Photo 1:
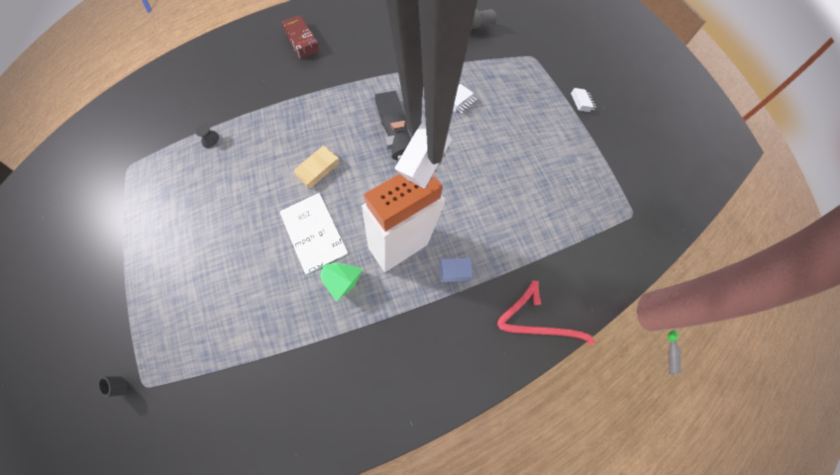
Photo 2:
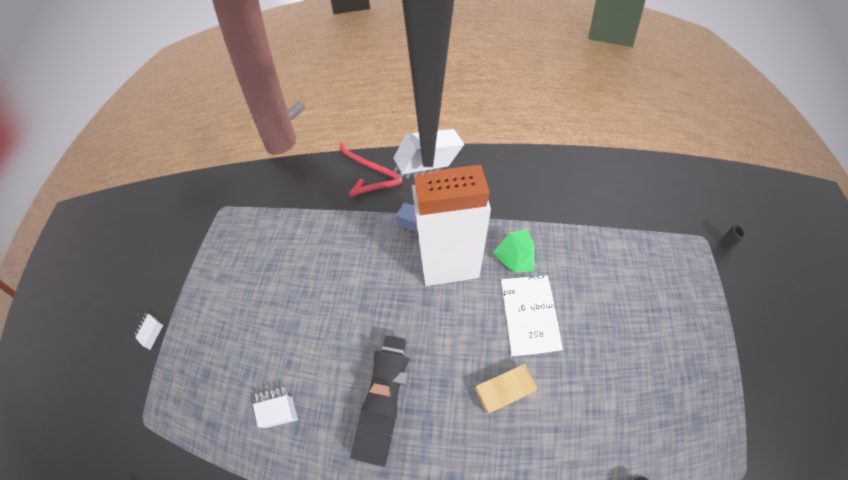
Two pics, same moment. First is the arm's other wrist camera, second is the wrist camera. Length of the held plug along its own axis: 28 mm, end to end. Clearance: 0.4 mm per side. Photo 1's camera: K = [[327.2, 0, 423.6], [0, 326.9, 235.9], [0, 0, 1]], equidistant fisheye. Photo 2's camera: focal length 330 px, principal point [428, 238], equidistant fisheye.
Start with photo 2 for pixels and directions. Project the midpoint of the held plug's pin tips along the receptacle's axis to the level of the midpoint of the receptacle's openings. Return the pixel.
[417, 183]
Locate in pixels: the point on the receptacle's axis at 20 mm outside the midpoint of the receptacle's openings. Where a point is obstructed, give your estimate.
[451, 160]
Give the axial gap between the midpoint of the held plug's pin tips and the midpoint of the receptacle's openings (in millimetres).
12
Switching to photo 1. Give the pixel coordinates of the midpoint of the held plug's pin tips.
[434, 165]
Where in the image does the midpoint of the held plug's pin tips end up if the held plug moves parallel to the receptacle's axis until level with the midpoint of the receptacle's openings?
[432, 176]
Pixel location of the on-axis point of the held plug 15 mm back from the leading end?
[426, 155]
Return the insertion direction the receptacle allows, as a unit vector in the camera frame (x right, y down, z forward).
[-0.05, 0.41, 0.91]
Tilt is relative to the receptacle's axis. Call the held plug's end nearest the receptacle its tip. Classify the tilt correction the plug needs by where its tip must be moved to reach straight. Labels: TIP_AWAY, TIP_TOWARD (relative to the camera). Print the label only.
TIP_TOWARD
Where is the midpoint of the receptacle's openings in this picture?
[403, 189]
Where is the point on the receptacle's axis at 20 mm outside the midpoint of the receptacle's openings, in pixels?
[403, 169]
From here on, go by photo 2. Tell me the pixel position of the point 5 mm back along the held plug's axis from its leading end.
[419, 165]
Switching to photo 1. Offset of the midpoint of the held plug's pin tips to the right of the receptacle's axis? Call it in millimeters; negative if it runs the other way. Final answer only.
17
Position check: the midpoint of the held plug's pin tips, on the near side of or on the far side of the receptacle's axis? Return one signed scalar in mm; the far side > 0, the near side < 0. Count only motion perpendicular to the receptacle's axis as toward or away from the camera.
10
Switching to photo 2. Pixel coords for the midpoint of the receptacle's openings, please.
[451, 182]
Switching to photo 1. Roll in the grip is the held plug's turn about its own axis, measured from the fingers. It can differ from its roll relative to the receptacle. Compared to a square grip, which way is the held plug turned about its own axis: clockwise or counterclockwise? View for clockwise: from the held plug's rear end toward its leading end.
counterclockwise
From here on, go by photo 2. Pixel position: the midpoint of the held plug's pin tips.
[416, 171]
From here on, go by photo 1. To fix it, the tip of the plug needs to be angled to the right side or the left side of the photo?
It needs to be angled to the left side.
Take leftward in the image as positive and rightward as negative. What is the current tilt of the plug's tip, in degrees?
-21°
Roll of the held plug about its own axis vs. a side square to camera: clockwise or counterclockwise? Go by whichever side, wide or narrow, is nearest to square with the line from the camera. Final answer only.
counterclockwise
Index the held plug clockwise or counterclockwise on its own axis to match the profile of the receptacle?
clockwise
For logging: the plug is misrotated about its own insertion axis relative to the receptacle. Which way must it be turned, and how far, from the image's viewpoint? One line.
clockwise 22 degrees
